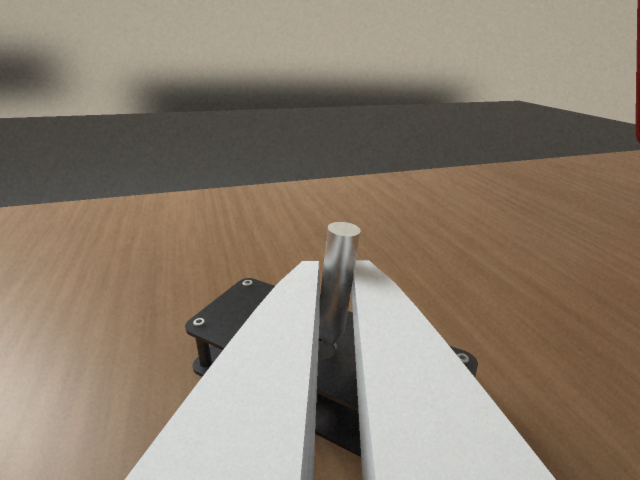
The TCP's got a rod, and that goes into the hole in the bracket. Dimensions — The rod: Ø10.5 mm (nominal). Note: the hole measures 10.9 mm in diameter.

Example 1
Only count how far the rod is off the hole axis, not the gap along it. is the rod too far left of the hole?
no
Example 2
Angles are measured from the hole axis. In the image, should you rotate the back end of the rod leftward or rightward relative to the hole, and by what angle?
Leftward, 4°
